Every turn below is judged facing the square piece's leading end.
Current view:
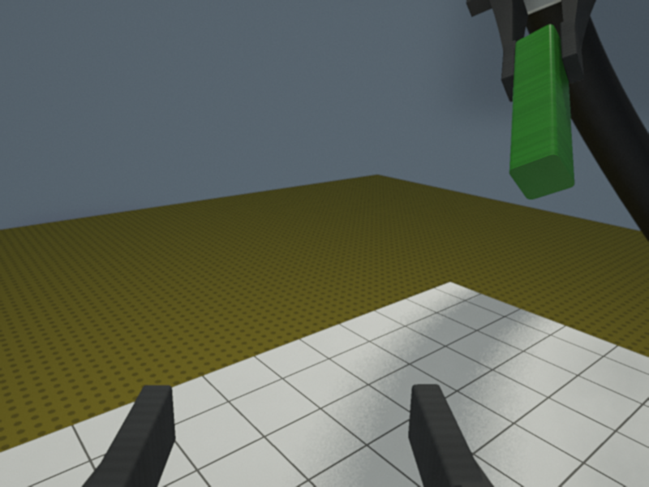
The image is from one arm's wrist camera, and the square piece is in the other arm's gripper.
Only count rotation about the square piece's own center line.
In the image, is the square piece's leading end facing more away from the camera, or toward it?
Toward

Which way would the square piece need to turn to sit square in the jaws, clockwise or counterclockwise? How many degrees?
9° clockwise
